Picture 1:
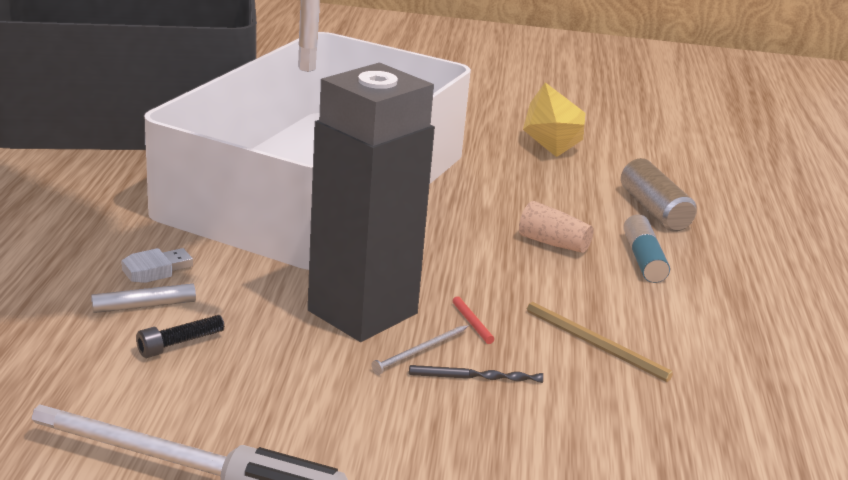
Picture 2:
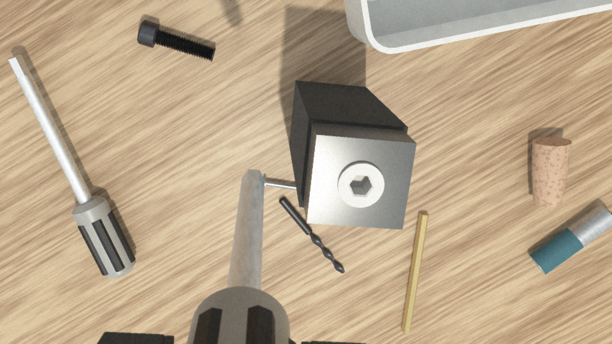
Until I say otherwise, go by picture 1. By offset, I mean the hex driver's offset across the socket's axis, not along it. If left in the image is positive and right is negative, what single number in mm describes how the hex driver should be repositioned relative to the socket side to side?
-29.3 mm

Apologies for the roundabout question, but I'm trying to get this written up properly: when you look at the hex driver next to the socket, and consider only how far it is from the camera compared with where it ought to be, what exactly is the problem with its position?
It's too close to the camera

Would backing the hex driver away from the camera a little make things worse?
No

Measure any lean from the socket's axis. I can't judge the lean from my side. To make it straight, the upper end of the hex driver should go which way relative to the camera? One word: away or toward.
away

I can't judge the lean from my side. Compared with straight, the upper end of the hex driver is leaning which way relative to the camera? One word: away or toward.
toward

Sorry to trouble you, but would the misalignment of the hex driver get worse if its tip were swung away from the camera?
Yes
